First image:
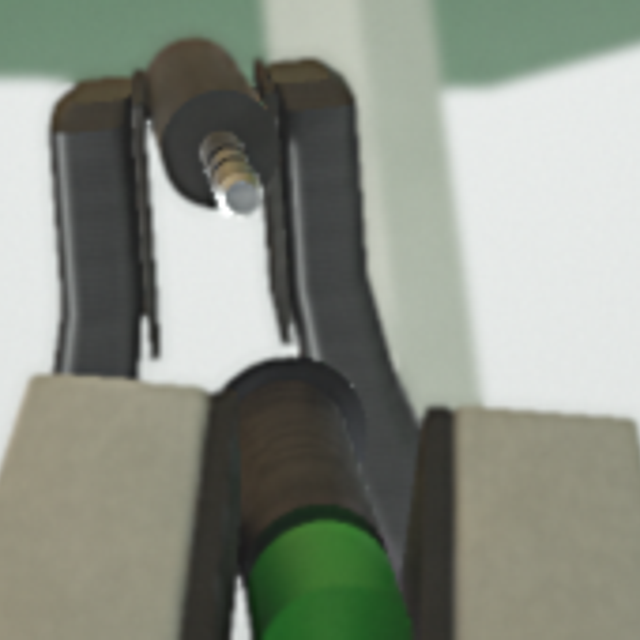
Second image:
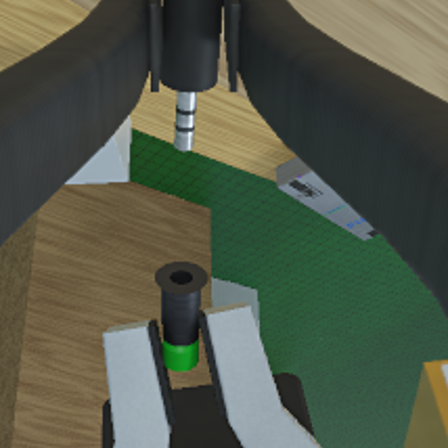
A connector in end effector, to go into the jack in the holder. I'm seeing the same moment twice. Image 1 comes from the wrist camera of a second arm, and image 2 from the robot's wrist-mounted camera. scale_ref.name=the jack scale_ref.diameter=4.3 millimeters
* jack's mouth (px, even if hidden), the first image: [284, 439]
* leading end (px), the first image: [241, 197]
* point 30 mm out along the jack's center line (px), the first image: [243, 263]
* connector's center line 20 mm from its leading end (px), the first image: [212, 132]
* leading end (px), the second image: [183, 147]
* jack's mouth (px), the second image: [181, 277]
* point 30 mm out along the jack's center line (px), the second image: [183, 142]
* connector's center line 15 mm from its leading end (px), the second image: [188, 73]
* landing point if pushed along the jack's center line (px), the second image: [182, 256]
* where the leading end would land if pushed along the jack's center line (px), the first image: [275, 326]
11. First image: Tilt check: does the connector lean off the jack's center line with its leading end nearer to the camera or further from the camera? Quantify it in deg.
0°
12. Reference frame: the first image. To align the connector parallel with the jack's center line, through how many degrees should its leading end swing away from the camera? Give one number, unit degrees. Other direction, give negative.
0
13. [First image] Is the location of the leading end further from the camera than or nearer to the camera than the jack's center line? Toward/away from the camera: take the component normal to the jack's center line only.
nearer
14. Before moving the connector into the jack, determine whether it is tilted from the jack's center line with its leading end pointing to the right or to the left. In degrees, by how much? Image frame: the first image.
3° right
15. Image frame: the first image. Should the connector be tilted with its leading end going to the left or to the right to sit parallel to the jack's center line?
left
